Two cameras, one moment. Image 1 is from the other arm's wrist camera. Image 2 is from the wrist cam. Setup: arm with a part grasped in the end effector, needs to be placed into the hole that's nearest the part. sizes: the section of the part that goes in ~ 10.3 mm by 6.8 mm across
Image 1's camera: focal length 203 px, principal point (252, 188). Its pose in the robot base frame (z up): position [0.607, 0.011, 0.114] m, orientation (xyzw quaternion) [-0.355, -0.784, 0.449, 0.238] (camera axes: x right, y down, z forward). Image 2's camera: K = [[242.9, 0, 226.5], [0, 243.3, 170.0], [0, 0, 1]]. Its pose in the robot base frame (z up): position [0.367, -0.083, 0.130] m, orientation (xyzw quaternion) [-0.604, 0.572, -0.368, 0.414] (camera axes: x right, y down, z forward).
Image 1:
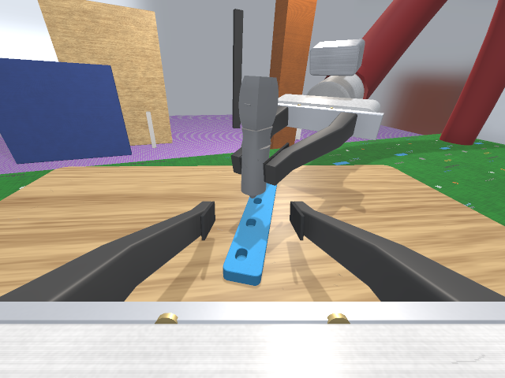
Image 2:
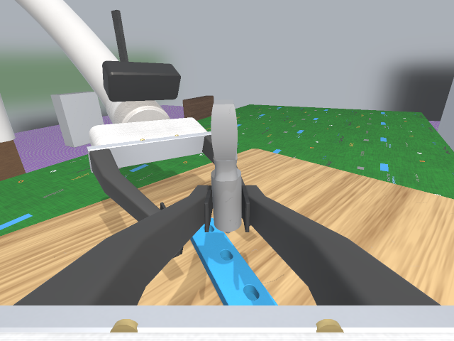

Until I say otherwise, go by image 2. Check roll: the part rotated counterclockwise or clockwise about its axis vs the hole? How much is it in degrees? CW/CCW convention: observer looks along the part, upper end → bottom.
Clockwise, 25°

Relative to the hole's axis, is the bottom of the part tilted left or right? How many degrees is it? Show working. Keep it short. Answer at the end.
Bottom at (228, 230)
50 mm back along its center line: (225, 159)
If it were straight, that would be at (225, 159)
The difference has a component of 0.0 px right
At about 1.72 px/mm, that's 0.0 / 1.72 = 0.0 mm
Its upper end leans asin(0.0 / 50) = 0° that way
Answer: 0°

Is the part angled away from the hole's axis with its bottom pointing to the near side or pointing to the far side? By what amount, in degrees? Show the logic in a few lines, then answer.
Bottom at (228, 230)
50 mm back along its center line: (225, 159)
If it were straight, that would be at (225, 159)
The difference has a component of 0.0 px to the far side
At about 0.59 px/mm, that's 0.0 / 0.59 = 0.0 mm
Its upper end leans asin(0.0 / 50) = 0° that way
Answer: 0°
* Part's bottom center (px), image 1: (253, 196)
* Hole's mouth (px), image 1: (251, 222)
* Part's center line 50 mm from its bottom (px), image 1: (257, 132)
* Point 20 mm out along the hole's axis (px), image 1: (252, 202)
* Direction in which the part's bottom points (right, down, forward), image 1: [-0.06, 0.87, 0.48]
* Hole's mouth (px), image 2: (226, 254)
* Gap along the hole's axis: 22.7 mm
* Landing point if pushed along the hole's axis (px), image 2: (228, 257)
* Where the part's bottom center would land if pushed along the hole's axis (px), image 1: (251, 219)

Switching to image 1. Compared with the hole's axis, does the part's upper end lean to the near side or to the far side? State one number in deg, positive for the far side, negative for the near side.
0

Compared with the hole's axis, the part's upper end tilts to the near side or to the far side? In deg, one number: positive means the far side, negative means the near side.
0

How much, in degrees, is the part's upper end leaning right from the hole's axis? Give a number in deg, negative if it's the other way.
0

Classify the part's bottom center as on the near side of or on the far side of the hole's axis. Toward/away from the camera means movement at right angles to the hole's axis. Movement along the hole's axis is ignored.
Far side

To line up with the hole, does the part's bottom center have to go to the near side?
Yes
